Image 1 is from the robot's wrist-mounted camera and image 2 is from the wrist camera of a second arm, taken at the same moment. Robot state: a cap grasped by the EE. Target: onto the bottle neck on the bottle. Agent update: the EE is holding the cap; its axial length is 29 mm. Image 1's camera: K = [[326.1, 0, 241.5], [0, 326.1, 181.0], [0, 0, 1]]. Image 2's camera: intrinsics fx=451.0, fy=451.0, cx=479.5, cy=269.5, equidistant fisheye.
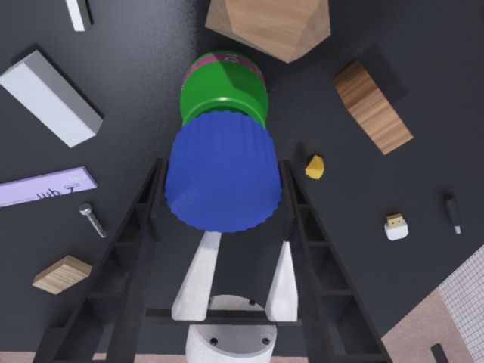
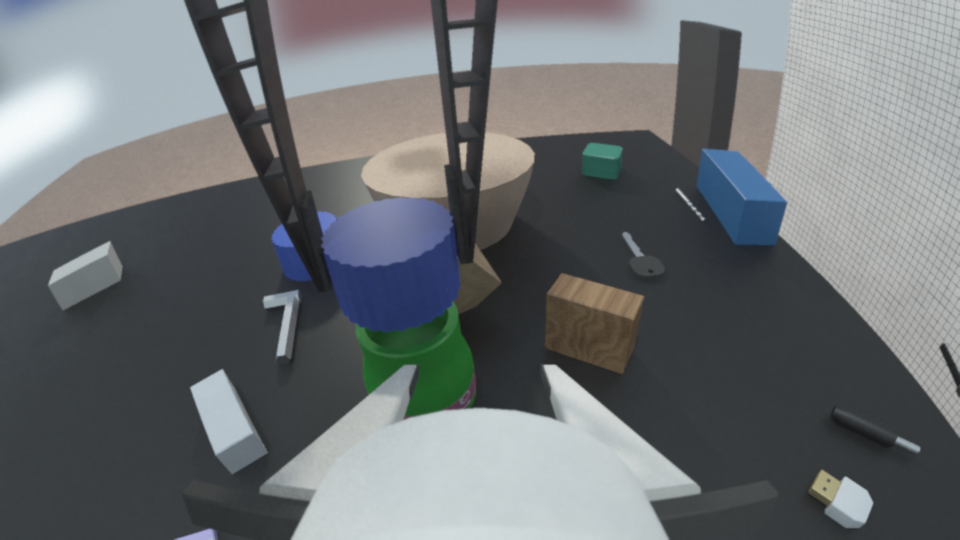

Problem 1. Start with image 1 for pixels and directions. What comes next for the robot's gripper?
It's lined up and straight, so slide it straight on.
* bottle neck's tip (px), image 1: (224, 136)
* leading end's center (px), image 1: (223, 154)
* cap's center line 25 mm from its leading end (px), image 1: (223, 190)
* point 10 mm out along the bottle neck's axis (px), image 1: (223, 148)
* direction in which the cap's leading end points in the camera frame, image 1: [-0.04, -0.69, 0.73]
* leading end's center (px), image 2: (399, 289)
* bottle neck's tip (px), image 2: (405, 318)
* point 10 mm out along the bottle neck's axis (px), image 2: (401, 300)
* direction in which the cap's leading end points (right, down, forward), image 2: [0.07, 0.81, 0.58]
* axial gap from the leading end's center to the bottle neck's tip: 15.5 mm
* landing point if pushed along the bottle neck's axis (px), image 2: (405, 318)
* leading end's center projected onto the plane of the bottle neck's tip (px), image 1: (224, 136)
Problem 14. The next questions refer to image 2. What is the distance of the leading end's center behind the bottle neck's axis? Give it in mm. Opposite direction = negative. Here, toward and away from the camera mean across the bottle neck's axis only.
+0.1
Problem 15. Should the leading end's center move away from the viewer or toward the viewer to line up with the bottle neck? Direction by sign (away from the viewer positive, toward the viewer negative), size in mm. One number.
-0.1
